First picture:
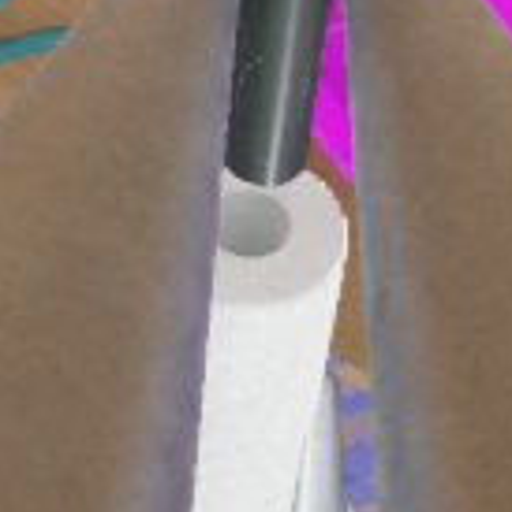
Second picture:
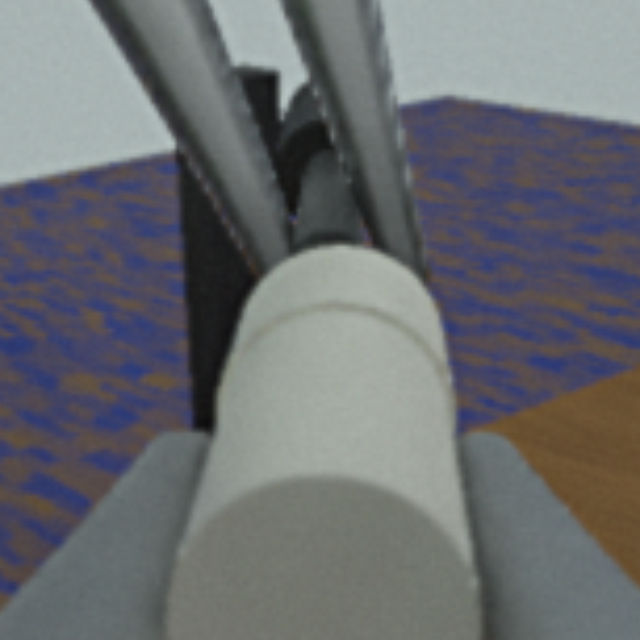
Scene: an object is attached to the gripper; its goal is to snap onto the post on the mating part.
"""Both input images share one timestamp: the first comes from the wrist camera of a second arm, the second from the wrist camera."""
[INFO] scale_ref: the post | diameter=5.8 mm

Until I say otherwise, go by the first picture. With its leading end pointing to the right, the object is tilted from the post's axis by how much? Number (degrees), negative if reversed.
0

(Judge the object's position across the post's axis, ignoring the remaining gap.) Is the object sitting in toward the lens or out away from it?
out

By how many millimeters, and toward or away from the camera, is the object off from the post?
3.4 mm away from the camera.

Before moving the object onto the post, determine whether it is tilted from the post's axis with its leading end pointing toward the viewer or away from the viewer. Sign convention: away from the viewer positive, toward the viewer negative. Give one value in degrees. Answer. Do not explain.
1

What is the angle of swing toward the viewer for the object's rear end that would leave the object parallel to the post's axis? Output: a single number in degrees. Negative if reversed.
-1

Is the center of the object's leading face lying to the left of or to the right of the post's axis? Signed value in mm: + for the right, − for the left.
-0.4

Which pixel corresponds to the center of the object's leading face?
(248, 222)

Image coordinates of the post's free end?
(262, 165)

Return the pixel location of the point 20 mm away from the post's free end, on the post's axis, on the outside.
(235, 360)

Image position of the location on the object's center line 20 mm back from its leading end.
(221, 406)

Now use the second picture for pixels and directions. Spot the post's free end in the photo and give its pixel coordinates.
(327, 269)

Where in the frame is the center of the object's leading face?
(340, 343)

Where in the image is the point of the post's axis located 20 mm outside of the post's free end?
(325, 339)

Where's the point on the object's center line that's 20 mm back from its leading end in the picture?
(335, 429)

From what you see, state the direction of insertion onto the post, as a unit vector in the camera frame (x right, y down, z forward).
[0.04, -0.20, 0.98]

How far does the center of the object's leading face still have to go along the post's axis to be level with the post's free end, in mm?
9.4 mm

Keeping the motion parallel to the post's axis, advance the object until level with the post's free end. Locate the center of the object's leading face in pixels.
(340, 310)

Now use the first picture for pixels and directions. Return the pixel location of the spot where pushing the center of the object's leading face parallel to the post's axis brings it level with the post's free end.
(261, 127)

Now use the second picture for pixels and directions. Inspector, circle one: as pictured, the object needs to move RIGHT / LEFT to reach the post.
Left

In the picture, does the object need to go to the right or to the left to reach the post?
It needs to go to the left.
